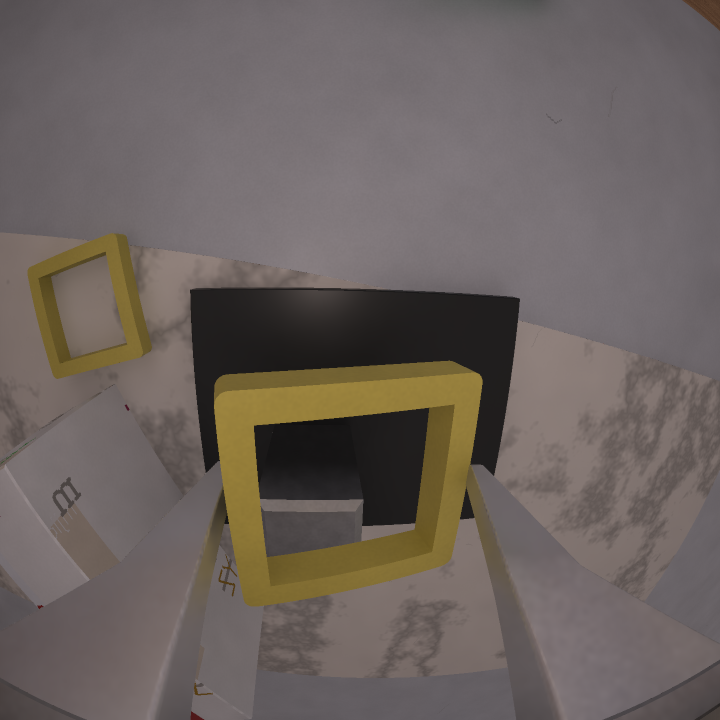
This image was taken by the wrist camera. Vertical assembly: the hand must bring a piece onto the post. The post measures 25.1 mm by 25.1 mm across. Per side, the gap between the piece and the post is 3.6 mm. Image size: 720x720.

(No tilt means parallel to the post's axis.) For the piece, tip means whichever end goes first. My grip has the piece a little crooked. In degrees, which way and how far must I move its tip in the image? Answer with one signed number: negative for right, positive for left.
-14.4°

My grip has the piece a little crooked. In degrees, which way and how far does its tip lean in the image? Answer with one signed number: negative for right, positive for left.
14.4°

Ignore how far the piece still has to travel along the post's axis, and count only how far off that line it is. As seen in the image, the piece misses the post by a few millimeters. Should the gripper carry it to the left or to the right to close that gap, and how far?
To the left, 7 mm

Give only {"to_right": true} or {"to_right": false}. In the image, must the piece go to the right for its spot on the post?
{"to_right": false}

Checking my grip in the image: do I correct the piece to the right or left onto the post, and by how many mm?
Left, 7 mm

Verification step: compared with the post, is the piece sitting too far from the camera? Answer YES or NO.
NO
